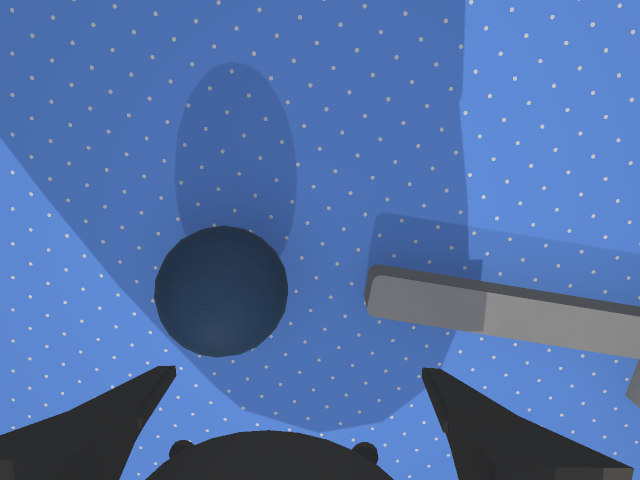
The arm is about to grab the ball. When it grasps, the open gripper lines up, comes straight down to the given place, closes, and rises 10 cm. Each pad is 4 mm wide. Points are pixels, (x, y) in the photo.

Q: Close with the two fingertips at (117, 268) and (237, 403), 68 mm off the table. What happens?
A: The fingers miss it, and close on air.
